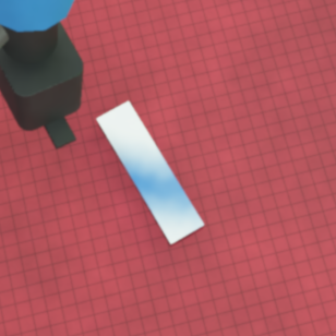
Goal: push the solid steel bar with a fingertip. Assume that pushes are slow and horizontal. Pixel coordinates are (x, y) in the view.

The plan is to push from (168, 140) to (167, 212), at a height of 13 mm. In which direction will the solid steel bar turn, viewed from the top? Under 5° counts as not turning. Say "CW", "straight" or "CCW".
CW
